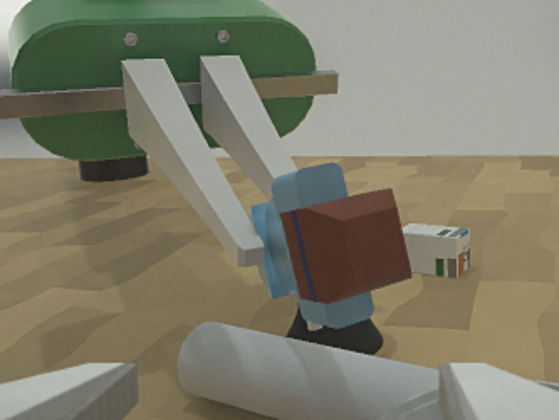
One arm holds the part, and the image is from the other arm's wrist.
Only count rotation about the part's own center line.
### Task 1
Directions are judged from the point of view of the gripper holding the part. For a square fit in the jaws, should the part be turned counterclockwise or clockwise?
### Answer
Counterclockwise
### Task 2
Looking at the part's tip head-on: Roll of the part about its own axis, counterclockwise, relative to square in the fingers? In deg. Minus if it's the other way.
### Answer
4
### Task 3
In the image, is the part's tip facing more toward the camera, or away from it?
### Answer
Toward
